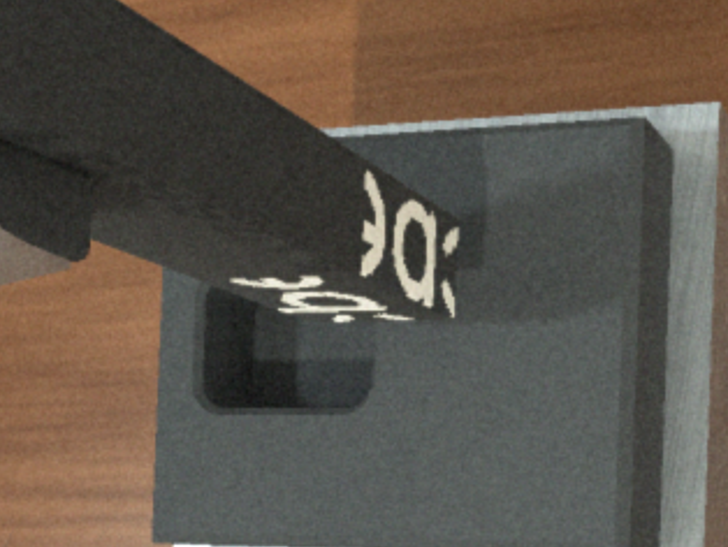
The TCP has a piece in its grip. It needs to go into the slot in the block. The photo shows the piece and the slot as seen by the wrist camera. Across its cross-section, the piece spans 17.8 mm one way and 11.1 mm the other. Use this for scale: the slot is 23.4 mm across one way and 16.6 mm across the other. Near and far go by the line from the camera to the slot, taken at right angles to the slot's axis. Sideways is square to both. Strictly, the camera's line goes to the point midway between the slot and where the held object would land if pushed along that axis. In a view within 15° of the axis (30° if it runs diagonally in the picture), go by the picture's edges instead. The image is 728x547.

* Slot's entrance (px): [283, 338]
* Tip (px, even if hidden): [384, 271]
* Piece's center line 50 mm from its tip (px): [43, 103]
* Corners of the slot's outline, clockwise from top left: [202, 272], [372, 266], [367, 406], [196, 407]
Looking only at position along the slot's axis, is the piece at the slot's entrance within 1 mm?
No
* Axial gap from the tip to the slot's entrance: 9.8 mm
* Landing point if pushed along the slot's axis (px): [426, 292]
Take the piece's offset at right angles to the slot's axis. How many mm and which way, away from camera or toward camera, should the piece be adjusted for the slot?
15.8 mm away from the camera.
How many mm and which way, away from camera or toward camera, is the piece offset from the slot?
15.8 mm toward the camera.
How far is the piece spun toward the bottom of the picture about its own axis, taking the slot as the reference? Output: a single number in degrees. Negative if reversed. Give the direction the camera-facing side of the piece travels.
0
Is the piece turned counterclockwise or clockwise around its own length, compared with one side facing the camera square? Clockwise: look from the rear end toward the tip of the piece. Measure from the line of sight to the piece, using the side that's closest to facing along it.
Counterclockwise
